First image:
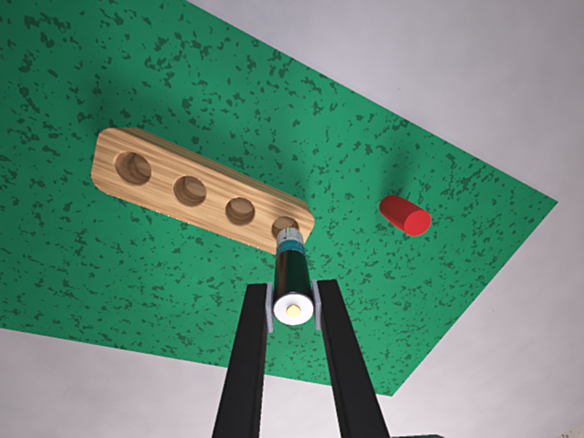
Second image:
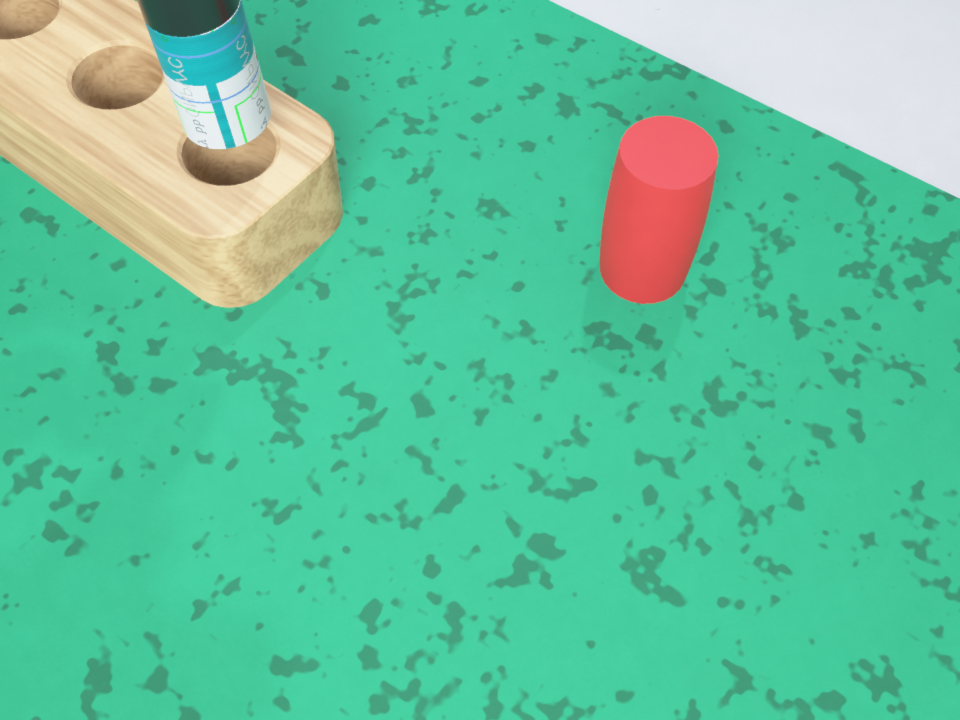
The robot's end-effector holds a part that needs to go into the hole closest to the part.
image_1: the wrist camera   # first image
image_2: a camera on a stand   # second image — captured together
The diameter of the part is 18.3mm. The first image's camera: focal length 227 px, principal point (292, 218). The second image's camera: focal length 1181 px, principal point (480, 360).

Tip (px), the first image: (290, 239)
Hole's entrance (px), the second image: (228, 146)
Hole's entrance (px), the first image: (285, 229)
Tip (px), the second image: (227, 117)
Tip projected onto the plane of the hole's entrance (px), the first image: (288, 232)

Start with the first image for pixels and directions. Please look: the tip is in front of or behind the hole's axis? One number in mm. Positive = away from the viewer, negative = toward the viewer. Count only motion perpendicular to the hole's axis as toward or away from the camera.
2.5

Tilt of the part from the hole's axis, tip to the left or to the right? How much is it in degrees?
Right, 4.0 degrees

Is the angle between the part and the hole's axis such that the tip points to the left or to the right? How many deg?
Right, 4.0 degrees
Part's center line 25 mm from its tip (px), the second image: (197, 22)
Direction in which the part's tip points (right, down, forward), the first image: [-0.03, -0.38, 0.92]
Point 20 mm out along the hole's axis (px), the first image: (287, 242)
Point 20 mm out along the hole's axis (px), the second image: (212, 78)
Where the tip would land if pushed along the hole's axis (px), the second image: (235, 156)
